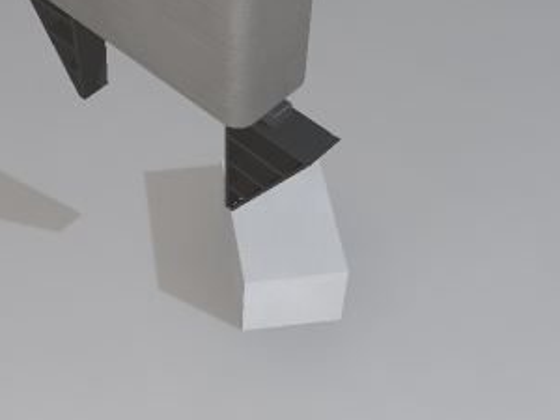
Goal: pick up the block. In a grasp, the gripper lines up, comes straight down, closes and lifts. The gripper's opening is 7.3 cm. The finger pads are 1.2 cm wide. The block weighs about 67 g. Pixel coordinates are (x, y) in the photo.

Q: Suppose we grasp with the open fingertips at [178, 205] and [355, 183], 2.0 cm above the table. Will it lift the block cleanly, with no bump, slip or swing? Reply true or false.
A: true
